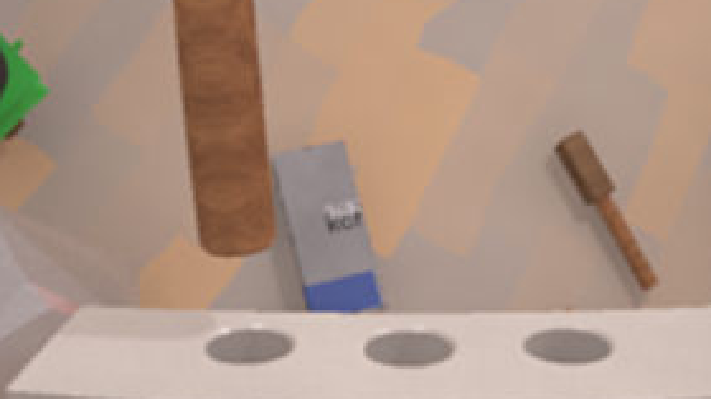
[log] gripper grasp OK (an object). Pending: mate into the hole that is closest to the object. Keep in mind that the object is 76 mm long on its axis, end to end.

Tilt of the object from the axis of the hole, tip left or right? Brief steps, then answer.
Tip at [238, 247]
20 mm back along its center line: [218, 54]
If it were straight, that would be at [230, 54]
The difference has a component of 12.7 px left
At about 9.99 px/mm, that's 12.7 / 9.99 = 1.3 mm
Its back end leans asin(1.3 / 20) = 4° that way, so its tip points right
Final answer: right

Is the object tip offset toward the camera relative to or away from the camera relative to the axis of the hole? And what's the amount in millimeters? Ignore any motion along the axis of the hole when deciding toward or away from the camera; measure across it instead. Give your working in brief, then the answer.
Tip at [238, 247], hole at [248, 343]
Gap along the axis ≈ 8.7 mm
Pushed straight in, it lands at [243, 324]
Its miss has a component of 19.3 px away from the camera
Scale that way ≈ 3.86 px/mm
Offset = 19.3 / 3.86 = 5.0 mm
Final answer: away, 5.0 mm

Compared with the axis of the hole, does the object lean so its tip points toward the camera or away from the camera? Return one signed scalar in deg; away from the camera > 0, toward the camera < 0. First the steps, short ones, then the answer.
If it were straight, the object would be seen about 72° from end-on
It's seen about 74° from end-on
Its back end leans 74 - 72 = 2° away from the camera, so its tip points toward the camera
Final answer: -2

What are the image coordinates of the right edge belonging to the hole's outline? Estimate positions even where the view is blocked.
[293, 340]

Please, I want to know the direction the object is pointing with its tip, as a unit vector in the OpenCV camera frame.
[0.07, 0.98, 0.19]

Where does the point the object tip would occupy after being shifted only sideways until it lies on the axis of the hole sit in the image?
[243, 263]
